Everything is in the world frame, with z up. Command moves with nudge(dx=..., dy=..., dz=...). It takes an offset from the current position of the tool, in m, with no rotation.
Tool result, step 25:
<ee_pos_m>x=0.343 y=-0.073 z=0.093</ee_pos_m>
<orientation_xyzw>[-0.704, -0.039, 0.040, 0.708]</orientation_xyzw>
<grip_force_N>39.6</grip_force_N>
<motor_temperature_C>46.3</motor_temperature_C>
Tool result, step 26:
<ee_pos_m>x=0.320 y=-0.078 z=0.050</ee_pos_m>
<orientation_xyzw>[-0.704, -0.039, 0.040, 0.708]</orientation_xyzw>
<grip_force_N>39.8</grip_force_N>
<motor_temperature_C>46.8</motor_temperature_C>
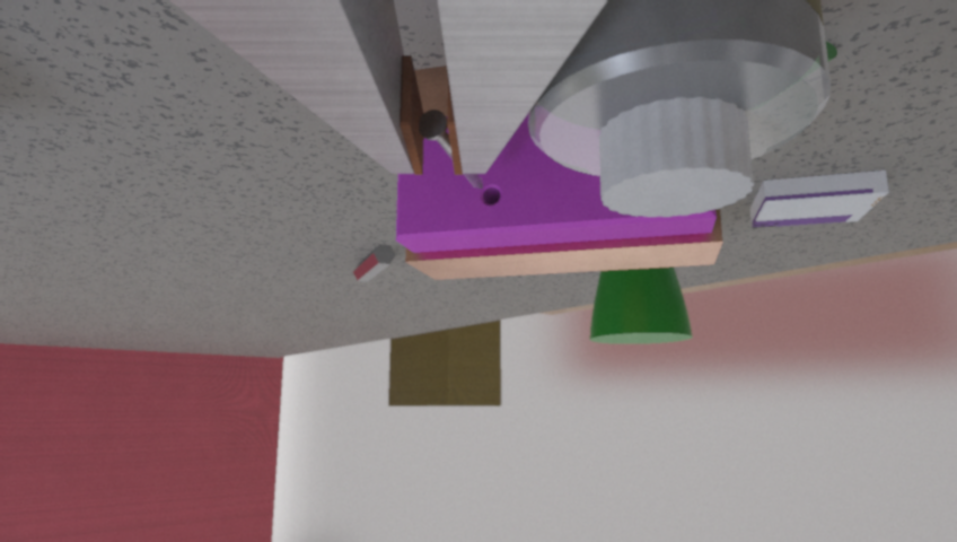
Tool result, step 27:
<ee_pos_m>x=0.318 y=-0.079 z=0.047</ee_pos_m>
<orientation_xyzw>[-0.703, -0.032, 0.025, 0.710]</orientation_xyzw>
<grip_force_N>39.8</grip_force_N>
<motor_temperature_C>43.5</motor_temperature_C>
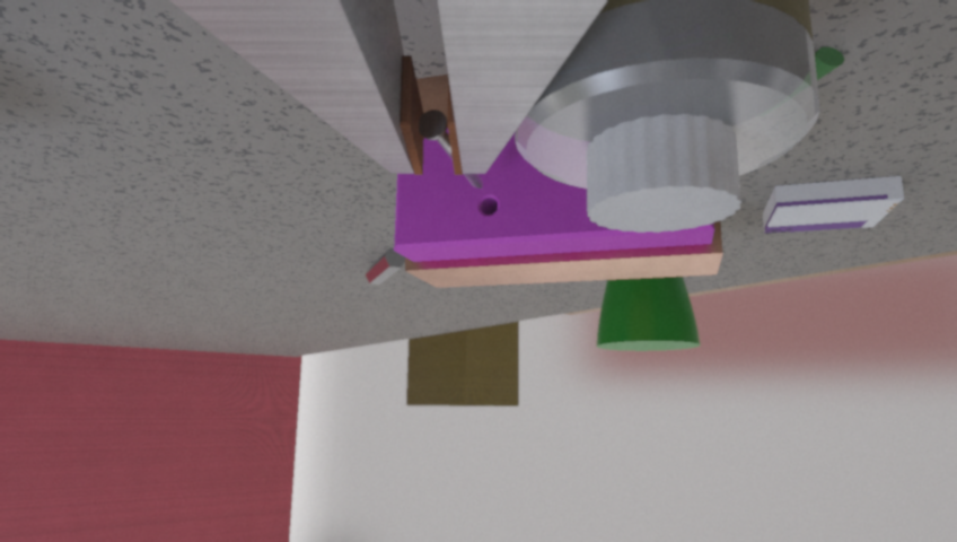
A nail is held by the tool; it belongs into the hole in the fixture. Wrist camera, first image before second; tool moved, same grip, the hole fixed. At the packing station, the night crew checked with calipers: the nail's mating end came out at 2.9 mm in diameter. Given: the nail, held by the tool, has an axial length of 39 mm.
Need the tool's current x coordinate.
0.318
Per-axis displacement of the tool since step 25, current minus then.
x=-0.025 y=-0.006 z=-0.046
